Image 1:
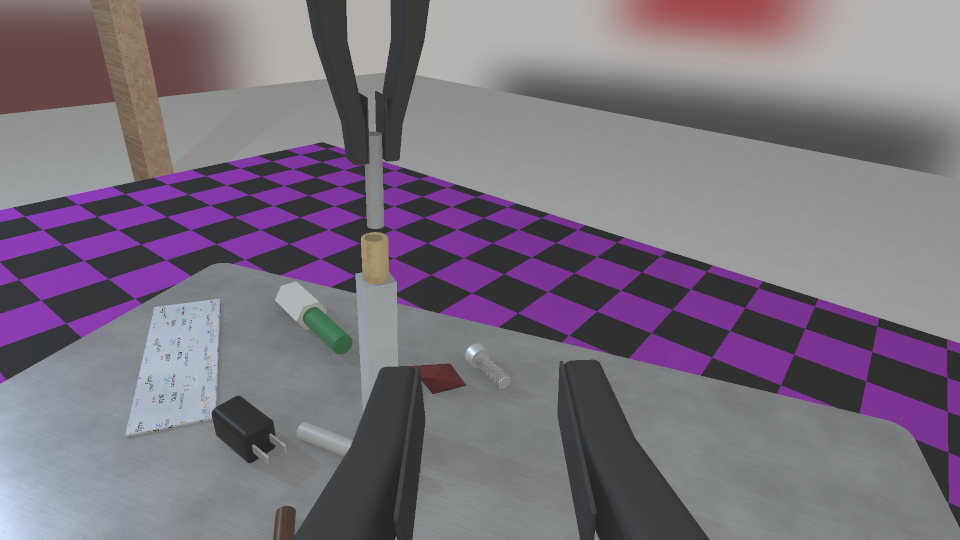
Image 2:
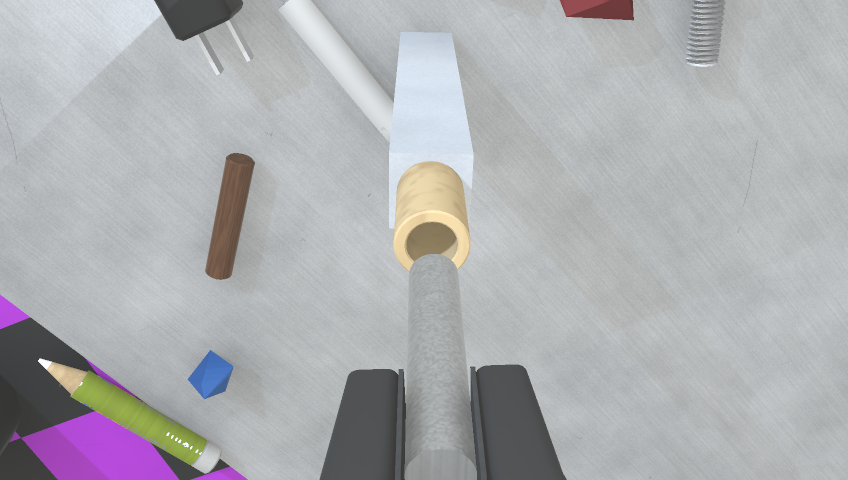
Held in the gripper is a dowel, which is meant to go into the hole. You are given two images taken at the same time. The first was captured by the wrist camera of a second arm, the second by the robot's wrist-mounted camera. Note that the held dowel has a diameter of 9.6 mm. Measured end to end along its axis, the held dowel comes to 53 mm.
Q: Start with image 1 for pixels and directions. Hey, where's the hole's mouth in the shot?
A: (374, 237)
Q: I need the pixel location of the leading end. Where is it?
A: (375, 225)
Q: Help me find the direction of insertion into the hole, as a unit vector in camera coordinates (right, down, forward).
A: [-0.06, 0.88, 0.47]
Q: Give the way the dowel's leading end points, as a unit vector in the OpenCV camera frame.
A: [-0.06, 0.88, 0.47]
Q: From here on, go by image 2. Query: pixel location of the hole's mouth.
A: (432, 246)
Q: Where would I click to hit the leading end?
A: (433, 275)
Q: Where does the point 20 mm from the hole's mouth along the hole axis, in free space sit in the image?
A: (433, 298)
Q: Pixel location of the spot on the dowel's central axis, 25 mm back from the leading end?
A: (436, 352)
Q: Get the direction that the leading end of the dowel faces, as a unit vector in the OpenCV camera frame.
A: [-0.01, -0.46, 0.89]
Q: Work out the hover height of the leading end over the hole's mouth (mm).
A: 8
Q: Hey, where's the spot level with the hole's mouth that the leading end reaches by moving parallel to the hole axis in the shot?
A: (432, 254)
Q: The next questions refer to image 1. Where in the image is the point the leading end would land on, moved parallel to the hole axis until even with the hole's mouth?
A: (376, 238)
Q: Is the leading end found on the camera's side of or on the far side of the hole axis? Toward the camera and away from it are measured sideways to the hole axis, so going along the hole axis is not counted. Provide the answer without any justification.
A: Camera's side
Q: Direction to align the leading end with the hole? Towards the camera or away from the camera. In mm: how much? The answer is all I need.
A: 2 mm away
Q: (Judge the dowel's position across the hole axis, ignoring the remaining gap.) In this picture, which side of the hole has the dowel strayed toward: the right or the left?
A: It has strayed toward the right.
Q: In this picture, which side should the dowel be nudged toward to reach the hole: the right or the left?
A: It should be nudged toward the left.
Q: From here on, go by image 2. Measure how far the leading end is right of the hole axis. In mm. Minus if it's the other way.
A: 0
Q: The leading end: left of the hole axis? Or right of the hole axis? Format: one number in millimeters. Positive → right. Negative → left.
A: 0
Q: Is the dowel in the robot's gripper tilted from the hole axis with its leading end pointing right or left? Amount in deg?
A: 0.0°
